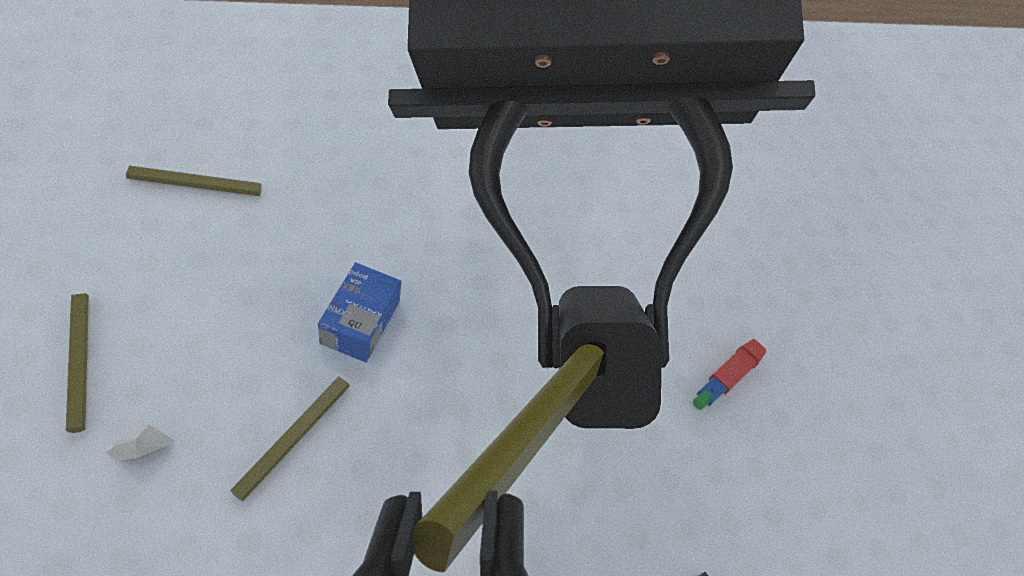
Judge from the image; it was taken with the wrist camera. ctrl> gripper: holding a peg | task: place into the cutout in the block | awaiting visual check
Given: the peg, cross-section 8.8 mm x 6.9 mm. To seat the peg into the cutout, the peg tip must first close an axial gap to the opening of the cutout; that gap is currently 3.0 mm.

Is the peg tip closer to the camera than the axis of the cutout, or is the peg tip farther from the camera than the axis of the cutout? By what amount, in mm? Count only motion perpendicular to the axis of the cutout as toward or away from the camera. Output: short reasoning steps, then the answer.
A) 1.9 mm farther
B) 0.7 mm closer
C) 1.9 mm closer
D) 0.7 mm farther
Leading end at (590, 361), cutout at (594, 359)
Gap along the axis ≈ 3.0 mm
Pushed straight in, it lands at (589, 357)
Its miss has a component of 2.7 px closer to the camera
Scale that way ≈ 3.76 px/mm
Offset = 2.7 / 3.76 = 0.7 mm
=> B
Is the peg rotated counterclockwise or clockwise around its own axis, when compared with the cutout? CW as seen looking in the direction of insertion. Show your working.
Across its leading end, its midline runs from (577, 355) to (603, 366)
Matched to the cutout, that would run from (577, 359) to (603, 362)
So it's rolled about 17° clockwise
=> Clockwise
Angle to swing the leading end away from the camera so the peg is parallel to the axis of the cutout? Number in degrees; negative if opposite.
1
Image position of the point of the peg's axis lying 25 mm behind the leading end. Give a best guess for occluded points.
(558, 399)
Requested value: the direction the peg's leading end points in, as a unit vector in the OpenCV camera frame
[0.38, -0.26, 0.89]
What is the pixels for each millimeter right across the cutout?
3.9
